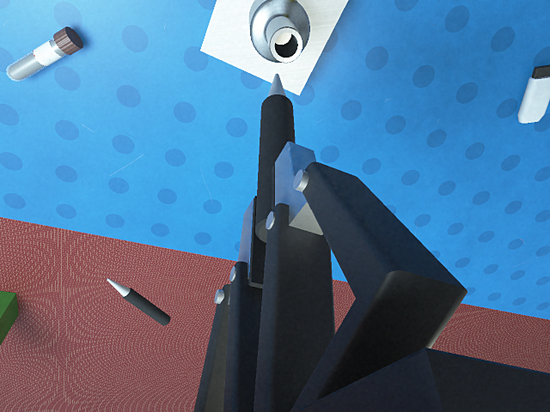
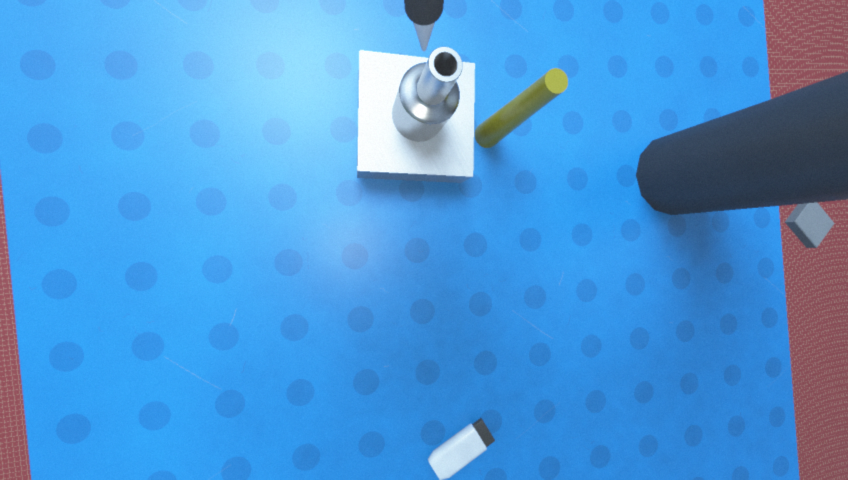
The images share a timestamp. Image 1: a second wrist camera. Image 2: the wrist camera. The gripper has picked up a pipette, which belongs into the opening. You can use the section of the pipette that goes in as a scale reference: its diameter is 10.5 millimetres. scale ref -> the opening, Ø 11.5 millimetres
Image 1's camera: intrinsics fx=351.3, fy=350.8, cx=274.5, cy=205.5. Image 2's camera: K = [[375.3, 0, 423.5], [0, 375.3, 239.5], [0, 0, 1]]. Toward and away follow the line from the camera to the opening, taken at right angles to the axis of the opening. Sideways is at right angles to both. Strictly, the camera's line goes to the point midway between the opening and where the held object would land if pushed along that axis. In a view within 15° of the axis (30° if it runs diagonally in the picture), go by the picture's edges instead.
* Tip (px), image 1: (276, 75)
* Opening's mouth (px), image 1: (286, 45)
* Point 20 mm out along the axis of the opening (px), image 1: (291, 56)
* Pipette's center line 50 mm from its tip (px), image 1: (277, 138)
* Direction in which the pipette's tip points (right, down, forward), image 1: [0.00, -0.74, 0.68]
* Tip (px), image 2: (424, 48)
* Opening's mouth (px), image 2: (445, 64)
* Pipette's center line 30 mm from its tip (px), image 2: (424, 4)
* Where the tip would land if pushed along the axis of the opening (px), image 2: (419, 60)
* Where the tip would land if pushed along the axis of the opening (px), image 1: (275, 69)

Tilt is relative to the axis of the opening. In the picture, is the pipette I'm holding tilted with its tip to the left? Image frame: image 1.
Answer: No

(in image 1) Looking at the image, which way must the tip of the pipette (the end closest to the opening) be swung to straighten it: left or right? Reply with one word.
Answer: left

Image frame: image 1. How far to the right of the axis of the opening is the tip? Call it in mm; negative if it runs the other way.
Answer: -9

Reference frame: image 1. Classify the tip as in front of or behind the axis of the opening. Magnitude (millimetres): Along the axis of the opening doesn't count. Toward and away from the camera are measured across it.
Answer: Behind, 8 mm

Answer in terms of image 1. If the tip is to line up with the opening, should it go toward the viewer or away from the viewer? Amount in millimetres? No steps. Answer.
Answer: Toward, 8 mm

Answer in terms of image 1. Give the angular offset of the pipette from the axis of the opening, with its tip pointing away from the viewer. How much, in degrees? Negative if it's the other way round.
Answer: -8

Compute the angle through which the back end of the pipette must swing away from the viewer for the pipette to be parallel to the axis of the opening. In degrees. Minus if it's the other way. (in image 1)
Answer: -8
